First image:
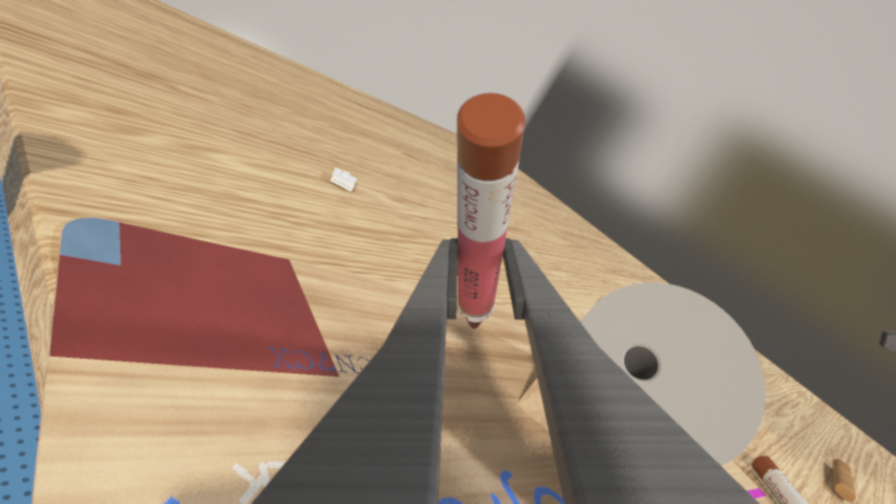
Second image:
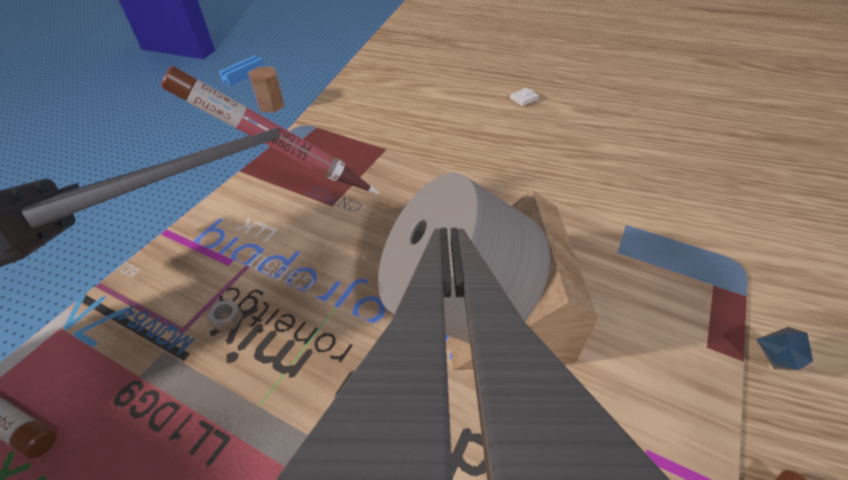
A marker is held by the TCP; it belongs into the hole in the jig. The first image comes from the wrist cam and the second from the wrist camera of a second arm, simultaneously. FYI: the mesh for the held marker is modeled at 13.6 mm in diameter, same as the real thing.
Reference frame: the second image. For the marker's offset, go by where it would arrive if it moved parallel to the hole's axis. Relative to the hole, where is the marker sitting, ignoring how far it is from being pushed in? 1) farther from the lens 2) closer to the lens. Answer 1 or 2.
1
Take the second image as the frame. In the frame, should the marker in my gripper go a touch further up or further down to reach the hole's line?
down
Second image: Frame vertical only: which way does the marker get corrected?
Toward the bottom
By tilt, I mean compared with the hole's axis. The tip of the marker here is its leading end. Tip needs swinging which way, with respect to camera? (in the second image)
Away from the camera.
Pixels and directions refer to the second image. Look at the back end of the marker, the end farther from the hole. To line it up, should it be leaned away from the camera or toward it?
Toward it
